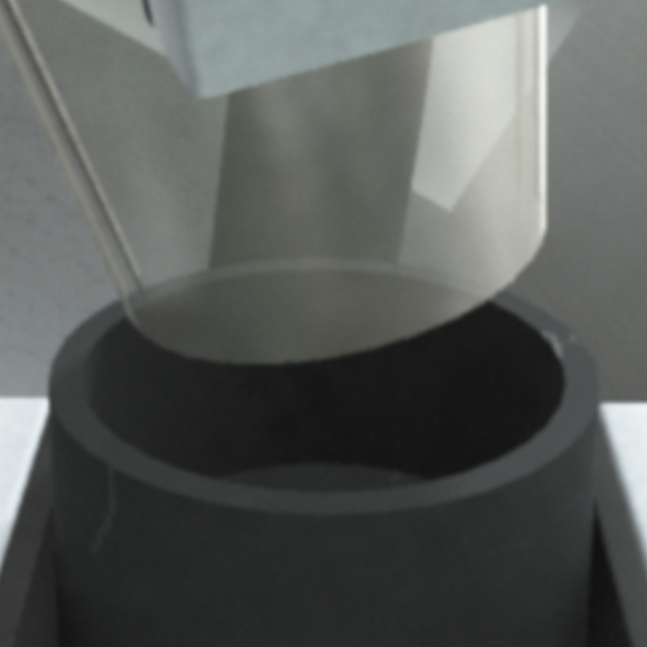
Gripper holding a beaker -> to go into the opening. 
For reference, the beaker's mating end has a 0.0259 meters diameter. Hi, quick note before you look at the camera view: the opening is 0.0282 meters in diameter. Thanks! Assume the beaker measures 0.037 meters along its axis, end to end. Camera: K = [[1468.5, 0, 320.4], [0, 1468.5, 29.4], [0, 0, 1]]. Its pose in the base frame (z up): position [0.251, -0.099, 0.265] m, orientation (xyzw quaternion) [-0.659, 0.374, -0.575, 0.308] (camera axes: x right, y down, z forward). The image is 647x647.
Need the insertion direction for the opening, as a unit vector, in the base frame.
[0.10, -0.52, -0.85]
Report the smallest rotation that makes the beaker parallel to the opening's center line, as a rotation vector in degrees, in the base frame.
[12, 4, -1]
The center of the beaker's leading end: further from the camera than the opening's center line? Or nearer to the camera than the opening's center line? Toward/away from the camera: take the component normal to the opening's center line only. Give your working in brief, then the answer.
Leading end at [333, 249], opening at [324, 363]
Gap along the axis ≈ 5.5 mm
Pushed straight in, it lands at [332, 332]
Its miss has a component of 31.2 px further from the camera
Scale that way ≈ 7.37 px/mm
Offset = 31.2 / 7.37 = 4.2 mm
Final answer: Further
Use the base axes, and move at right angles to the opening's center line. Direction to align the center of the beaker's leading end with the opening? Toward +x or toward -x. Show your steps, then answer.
Move to the right ≈ -0.5 mm, along [0.05, -0.85, 0.52]
Move further from the camera ≈ -4.2 mm, along [0.99, 0.09, 0.06]
x: -0.5 × 0.05 + -4.2 × 0.99 = -4.2 mm
Final answer: -x
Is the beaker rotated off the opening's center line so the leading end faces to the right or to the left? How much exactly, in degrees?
Right, 12 degrees
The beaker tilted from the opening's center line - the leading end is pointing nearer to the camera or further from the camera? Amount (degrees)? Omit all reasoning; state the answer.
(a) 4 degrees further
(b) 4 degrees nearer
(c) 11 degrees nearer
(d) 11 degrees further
a
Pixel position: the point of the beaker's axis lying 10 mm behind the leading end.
[299, 98]
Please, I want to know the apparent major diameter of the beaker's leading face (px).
426 px
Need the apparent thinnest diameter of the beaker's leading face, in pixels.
184 px
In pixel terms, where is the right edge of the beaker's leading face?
[542, 210]
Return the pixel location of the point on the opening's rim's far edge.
[325, 269]
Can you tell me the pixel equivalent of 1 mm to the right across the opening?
16.9
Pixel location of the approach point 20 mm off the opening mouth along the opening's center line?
[326, 34]
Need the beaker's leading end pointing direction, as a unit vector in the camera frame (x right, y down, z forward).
[0.20, 0.94, 0.29]
